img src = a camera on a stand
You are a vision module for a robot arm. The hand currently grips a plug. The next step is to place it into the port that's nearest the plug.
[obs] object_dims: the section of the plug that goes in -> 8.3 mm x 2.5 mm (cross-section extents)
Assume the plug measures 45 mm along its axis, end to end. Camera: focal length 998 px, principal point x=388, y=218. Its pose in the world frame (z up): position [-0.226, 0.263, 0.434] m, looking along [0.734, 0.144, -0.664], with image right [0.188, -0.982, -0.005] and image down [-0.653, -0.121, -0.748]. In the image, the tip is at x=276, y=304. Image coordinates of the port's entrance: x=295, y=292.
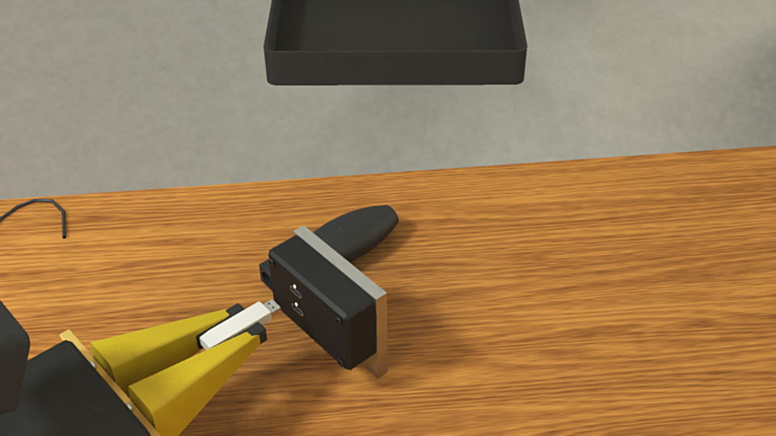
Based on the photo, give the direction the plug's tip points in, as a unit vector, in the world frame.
[0.78, -0.62, 0.00]
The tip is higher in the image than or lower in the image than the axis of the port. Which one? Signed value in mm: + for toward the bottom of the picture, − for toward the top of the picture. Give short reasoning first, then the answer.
Tip at x=276, y=304, port at x=295, y=292
Gap along the axis ≈ 13.0 mm
Pushed straight in, it lands at x=295, y=292
Its miss has a component of 0.4 px toward the bottom of the picture
Scale that way ≈ 1.86 px/mm
Offset = 0.4 / 1.86 = 0.2 mm
Answer: 0.2
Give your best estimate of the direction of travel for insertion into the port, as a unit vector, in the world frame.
[0.79, -0.61, 0.00]
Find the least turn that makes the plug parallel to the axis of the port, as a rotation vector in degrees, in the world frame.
[0, 0, 1]
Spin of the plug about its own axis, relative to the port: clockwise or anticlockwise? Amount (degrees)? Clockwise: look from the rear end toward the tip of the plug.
Hard to tell from this view: probably between 10° clockwise and 20° anticlockwise. A closer look or another angle would help.
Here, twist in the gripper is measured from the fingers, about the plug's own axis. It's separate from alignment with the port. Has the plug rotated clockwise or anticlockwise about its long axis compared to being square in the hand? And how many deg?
Unclear from this view: somewhere between 7° clockwise and 24° anticlockwise. A closer look or another angle would help.
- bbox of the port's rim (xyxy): [290, 286, 300, 297]
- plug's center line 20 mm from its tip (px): x=245, y=322
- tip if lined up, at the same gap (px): x=276, y=303
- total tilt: 1°
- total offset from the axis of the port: 0.2 mm
